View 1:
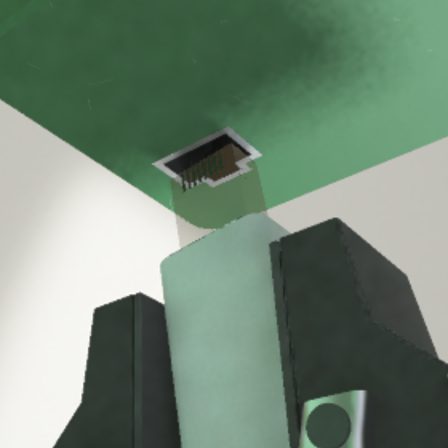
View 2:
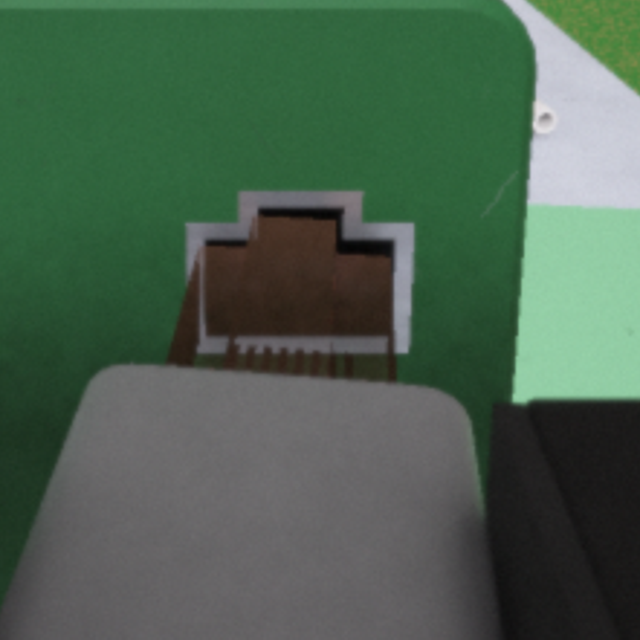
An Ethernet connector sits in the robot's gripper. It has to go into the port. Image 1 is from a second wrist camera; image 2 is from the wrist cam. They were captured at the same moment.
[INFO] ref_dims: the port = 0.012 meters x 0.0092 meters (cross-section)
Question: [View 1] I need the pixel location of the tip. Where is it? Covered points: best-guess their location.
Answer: (212, 170)

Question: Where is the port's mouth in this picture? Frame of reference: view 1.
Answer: (206, 159)

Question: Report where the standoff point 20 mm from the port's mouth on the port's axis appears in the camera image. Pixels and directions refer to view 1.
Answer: (213, 274)

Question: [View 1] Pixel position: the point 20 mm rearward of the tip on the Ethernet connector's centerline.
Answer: (233, 281)

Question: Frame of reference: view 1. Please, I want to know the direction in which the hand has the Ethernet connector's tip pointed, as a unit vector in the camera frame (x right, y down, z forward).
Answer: [-0.08, -0.82, 0.57]

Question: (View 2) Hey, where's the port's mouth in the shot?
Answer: (299, 288)

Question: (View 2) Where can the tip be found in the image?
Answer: (293, 297)

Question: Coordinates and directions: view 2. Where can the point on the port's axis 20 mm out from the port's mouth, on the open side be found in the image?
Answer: (327, 538)

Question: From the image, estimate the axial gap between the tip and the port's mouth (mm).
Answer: 1.9

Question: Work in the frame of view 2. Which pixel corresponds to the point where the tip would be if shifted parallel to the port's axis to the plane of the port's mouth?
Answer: (291, 279)

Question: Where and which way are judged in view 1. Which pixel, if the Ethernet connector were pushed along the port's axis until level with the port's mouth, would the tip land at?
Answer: (211, 159)

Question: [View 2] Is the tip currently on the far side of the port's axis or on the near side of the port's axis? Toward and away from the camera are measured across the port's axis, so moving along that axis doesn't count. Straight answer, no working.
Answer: Near side

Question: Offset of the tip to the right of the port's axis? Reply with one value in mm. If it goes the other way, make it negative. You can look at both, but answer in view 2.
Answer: -0.4

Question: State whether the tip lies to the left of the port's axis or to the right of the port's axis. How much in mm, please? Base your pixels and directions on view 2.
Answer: 0.4 mm left

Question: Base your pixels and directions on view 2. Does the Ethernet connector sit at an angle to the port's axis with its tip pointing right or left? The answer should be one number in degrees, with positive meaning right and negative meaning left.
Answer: 6.9

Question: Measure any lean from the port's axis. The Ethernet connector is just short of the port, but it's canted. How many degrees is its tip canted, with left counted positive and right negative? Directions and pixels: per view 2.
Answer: -6.9°
